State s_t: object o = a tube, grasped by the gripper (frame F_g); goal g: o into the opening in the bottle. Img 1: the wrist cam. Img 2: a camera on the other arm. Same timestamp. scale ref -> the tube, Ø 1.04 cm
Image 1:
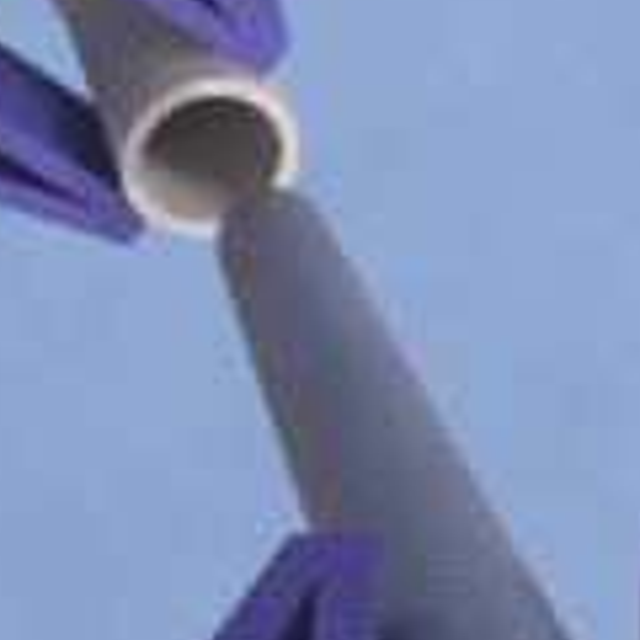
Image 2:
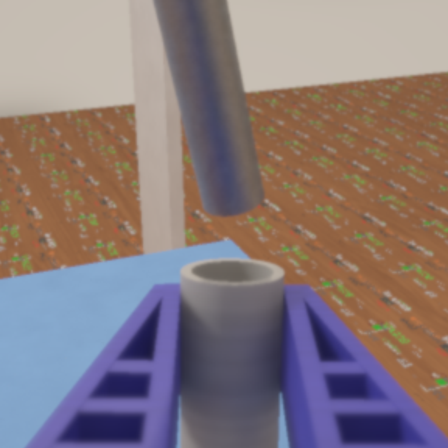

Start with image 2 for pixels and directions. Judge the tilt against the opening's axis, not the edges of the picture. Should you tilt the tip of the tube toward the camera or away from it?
toward

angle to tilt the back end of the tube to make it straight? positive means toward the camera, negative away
-20°

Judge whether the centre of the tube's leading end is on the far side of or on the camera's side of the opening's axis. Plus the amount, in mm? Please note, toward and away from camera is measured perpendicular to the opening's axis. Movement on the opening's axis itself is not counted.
far side, 4 mm

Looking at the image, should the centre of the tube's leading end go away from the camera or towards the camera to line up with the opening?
towards
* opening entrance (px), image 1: (211, 159)
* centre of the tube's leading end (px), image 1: (272, 243)
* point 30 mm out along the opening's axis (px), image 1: (286, 341)
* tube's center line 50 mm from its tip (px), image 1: (332, 376)
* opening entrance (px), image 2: (232, 270)
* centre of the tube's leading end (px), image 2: (233, 199)
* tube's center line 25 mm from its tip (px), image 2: (202, 55)
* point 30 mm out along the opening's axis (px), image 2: (235, 82)
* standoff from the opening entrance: 11 mm
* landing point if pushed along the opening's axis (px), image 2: (232, 264)
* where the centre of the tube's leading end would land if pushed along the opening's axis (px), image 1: (245, 180)

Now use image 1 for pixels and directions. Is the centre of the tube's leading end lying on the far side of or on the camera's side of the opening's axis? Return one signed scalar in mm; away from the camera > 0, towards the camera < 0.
4

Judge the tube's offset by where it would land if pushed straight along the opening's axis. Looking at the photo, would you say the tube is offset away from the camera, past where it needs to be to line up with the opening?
Yes
